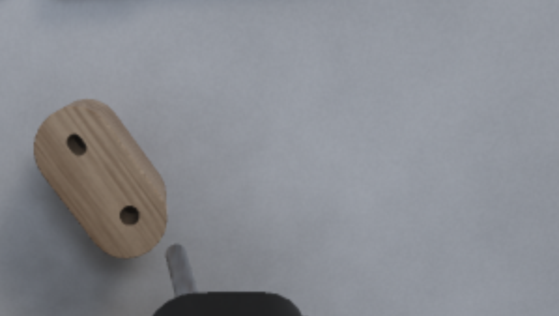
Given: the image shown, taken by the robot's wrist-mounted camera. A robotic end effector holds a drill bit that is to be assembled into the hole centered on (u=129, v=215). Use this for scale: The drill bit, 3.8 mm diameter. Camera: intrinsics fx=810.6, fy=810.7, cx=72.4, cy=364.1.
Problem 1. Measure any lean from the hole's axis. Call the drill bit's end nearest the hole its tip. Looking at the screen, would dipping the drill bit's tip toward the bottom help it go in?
Yes

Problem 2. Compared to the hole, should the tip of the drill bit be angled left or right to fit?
Right.

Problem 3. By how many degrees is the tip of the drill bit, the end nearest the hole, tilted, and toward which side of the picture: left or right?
6° to the left

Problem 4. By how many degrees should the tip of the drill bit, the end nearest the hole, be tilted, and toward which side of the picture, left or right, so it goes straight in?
6° to the right

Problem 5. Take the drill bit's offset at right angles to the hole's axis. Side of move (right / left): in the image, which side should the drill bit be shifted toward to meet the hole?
Left
